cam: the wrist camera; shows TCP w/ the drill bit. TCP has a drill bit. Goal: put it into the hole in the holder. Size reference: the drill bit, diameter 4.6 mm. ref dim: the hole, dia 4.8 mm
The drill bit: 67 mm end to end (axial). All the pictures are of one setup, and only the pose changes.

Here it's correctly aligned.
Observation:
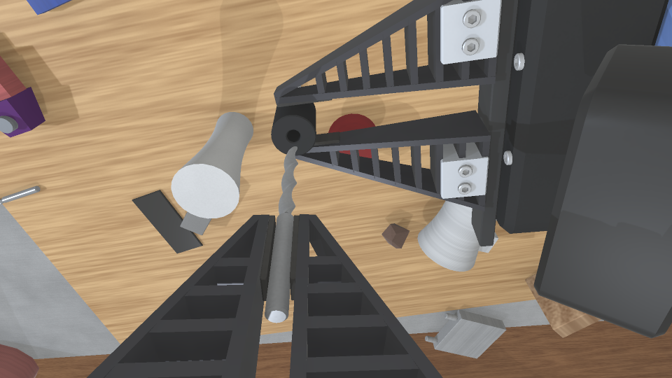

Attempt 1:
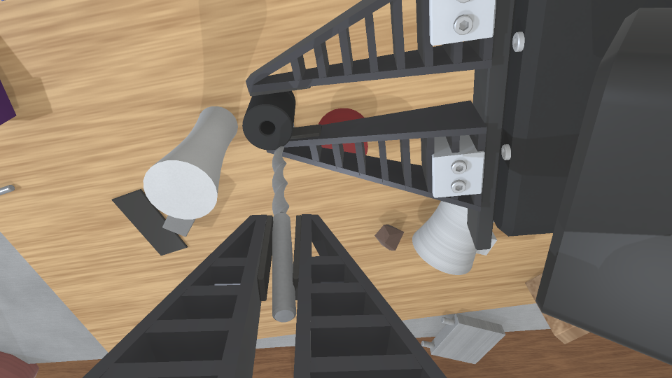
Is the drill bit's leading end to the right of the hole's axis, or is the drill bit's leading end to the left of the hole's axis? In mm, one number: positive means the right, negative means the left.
5.0
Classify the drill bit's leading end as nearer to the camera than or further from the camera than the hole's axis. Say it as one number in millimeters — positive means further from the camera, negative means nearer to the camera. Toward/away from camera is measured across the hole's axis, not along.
7.1
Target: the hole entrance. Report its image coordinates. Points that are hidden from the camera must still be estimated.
[267, 128]
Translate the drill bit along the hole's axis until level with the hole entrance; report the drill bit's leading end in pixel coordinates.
[279, 150]

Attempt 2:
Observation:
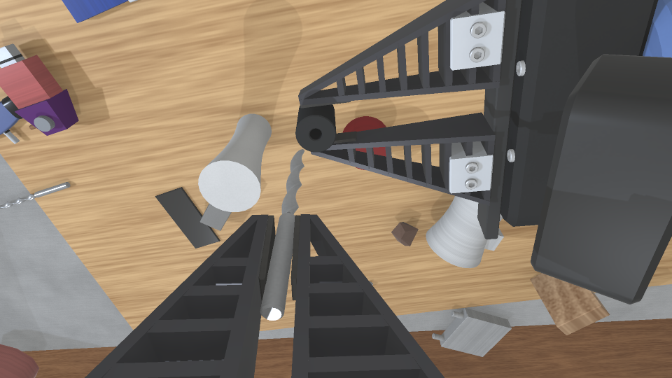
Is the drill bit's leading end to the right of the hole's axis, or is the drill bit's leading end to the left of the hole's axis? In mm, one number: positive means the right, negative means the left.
-5.5
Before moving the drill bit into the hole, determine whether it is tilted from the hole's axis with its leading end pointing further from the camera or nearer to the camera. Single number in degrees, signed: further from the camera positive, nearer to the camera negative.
1
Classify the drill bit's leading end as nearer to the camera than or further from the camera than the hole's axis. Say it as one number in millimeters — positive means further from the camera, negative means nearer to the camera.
-3.7
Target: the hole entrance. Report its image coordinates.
[315, 134]
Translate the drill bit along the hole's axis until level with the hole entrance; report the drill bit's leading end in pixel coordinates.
[302, 124]

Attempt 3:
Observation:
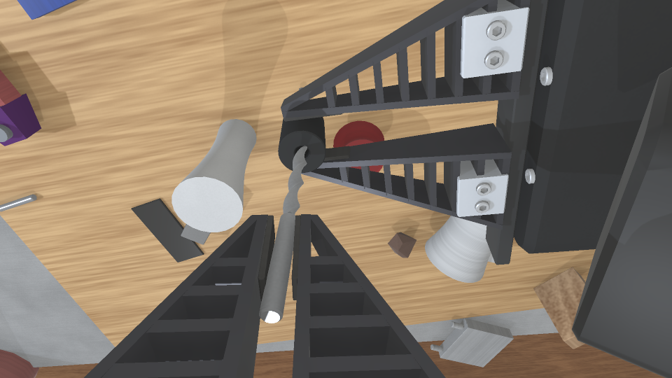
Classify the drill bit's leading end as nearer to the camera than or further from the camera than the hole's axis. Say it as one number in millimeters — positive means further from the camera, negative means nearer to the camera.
-1.2
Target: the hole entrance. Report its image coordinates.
[302, 153]
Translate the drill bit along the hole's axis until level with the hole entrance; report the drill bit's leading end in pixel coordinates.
[302, 149]

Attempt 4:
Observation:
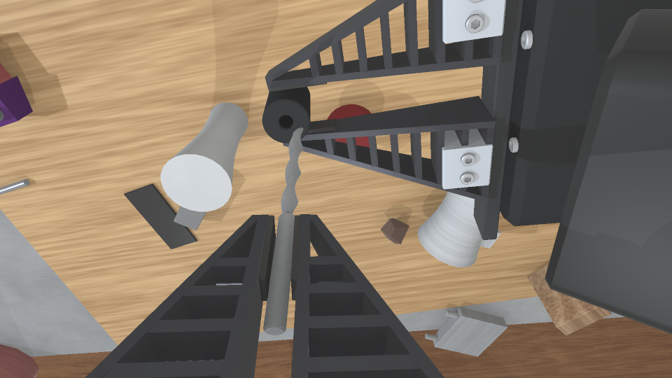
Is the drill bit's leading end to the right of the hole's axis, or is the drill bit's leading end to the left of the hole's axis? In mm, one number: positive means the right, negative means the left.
4.2
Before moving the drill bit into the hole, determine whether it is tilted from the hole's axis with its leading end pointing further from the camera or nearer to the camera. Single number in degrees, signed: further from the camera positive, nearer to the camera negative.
-11
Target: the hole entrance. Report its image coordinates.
[286, 122]
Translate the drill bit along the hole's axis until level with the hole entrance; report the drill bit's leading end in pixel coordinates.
[298, 122]

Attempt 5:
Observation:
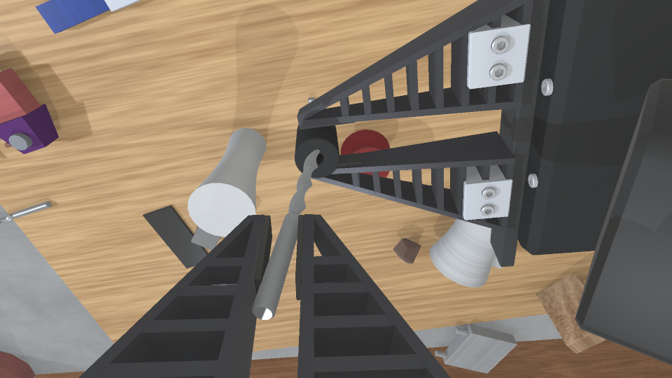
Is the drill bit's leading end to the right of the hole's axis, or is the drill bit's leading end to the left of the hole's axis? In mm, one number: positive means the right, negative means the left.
-0.9
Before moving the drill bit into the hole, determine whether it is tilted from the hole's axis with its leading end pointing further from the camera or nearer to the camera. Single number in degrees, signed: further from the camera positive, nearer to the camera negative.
0
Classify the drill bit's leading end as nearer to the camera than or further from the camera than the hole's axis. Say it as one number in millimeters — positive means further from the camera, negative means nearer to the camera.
-5.3
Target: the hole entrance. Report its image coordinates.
[317, 159]
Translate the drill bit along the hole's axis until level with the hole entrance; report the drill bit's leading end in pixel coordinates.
[314, 145]

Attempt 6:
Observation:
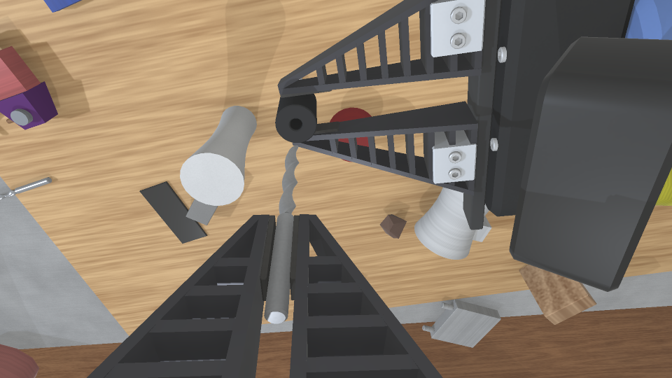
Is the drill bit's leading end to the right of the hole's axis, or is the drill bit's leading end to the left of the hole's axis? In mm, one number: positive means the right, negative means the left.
-0.2
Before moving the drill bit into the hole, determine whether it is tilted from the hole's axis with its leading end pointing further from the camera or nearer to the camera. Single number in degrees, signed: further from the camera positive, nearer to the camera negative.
-1
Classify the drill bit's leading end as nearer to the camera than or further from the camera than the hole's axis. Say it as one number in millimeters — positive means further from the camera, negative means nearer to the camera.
-1.5
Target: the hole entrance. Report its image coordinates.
[296, 124]
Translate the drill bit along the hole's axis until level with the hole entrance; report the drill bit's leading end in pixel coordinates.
[296, 121]

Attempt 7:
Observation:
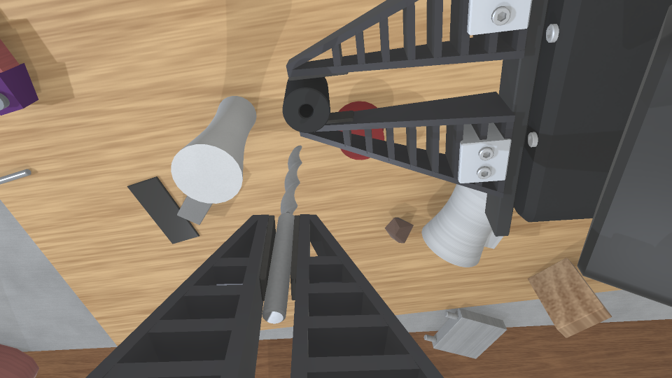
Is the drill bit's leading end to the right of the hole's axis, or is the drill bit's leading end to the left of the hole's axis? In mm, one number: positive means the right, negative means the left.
-2.5
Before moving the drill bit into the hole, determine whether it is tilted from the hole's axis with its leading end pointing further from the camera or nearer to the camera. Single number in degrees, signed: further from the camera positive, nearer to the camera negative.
-1
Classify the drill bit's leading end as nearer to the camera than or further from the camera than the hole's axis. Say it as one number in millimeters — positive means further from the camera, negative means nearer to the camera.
10.7
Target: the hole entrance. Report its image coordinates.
[306, 111]
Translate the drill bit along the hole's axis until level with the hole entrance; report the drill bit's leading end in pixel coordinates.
[297, 139]
